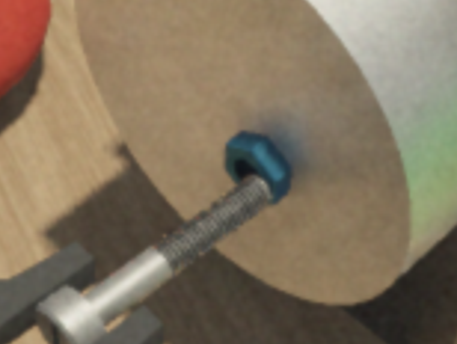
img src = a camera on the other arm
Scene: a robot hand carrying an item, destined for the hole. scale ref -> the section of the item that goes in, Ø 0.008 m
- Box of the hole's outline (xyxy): [233, 158, 263, 192]
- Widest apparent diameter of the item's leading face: 35 px
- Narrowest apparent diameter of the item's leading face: 16 px
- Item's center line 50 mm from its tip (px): (80, 321)
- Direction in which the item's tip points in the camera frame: [0.74, -0.55, 0.40]
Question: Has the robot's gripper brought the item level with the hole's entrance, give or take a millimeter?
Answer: Yes
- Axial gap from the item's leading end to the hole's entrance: 0.3 mm
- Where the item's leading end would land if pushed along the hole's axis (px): (261, 189)
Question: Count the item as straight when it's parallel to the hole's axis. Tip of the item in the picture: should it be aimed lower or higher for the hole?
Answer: higher
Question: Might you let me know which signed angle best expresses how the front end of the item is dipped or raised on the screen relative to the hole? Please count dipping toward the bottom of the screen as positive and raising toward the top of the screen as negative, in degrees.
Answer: +3°
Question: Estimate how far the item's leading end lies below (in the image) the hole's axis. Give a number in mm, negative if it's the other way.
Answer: 4.1
